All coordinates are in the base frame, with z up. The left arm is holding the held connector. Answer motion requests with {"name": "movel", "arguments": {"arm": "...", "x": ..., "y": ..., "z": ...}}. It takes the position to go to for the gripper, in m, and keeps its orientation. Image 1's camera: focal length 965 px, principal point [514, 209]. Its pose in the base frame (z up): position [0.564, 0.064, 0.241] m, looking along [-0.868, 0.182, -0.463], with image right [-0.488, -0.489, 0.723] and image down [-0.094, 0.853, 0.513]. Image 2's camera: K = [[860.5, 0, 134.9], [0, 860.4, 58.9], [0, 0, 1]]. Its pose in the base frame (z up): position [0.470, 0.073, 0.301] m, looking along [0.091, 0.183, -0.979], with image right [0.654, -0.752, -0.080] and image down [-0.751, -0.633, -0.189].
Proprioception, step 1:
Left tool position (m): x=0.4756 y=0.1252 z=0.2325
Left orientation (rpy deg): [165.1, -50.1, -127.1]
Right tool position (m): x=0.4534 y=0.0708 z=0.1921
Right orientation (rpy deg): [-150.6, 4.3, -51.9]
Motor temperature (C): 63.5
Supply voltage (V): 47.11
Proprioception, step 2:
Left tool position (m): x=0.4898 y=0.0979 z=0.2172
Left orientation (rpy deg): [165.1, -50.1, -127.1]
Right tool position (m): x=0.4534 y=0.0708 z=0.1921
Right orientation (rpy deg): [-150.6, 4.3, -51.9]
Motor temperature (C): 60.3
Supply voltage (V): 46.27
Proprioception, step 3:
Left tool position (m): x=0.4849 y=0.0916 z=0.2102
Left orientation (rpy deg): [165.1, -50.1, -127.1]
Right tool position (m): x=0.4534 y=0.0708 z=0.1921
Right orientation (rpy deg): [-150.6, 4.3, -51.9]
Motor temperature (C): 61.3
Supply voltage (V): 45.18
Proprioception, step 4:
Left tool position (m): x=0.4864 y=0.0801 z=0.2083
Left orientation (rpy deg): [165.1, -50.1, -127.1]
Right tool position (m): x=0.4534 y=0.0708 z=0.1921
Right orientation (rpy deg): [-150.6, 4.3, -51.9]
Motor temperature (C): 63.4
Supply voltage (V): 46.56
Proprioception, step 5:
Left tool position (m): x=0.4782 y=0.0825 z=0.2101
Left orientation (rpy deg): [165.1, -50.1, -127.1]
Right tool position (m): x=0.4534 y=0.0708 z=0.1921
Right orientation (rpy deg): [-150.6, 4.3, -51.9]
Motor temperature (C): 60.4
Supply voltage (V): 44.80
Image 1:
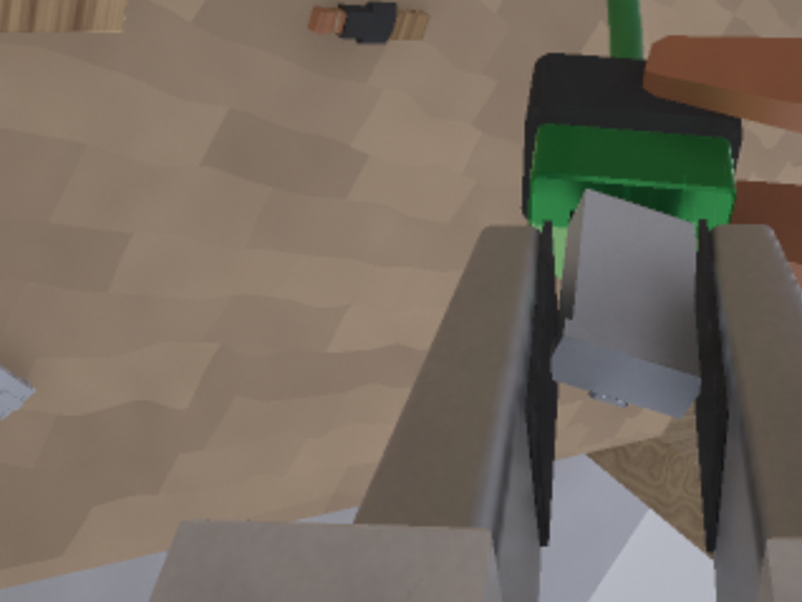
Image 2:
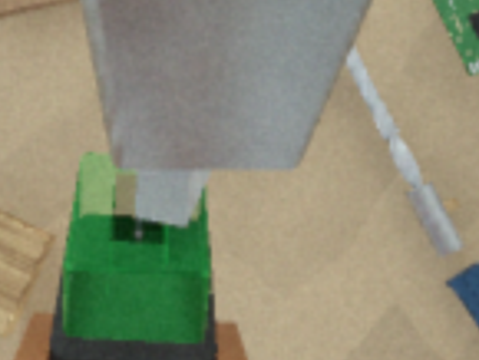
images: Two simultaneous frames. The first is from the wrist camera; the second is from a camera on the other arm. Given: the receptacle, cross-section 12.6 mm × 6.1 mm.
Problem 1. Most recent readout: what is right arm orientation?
[-150.6, 4.3, -51.9]
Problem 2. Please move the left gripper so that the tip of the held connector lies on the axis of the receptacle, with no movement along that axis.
{"name": "movel", "arguments": {"arm": "left", "x": 0.4759, "y": 0.0856, "z": 0.2103}}
